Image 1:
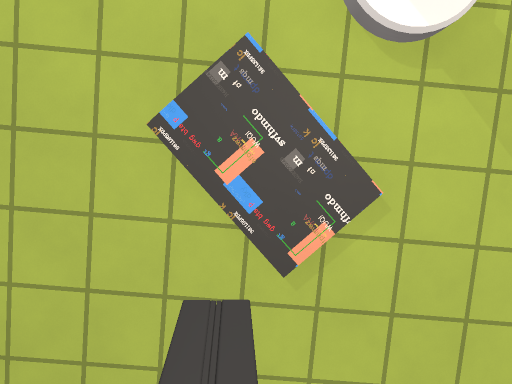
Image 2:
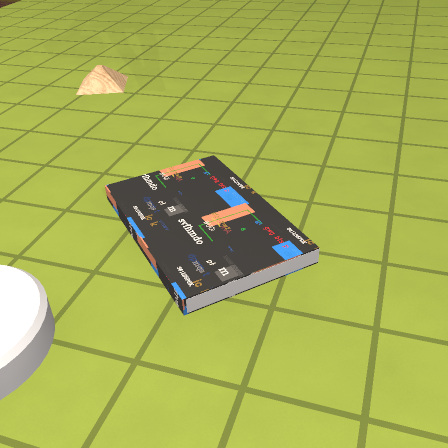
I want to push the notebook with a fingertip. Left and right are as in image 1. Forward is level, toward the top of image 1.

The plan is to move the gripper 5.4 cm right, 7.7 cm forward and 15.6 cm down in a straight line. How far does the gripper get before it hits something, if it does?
About 15.3 cm
